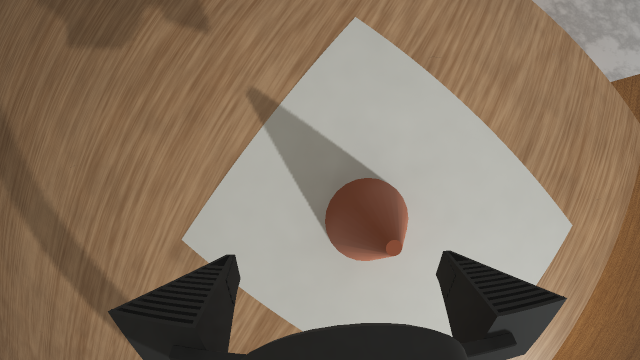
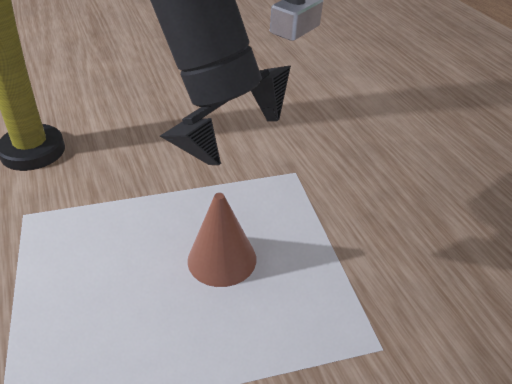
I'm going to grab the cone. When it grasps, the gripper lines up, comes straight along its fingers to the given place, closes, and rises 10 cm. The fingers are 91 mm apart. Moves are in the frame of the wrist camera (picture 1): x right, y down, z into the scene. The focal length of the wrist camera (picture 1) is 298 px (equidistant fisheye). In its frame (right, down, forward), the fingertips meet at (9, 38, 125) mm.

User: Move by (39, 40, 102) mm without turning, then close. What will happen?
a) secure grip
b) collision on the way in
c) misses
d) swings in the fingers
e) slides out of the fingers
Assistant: c

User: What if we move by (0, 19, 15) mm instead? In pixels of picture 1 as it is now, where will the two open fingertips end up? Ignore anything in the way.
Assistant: (247, 293) and (425, 289)
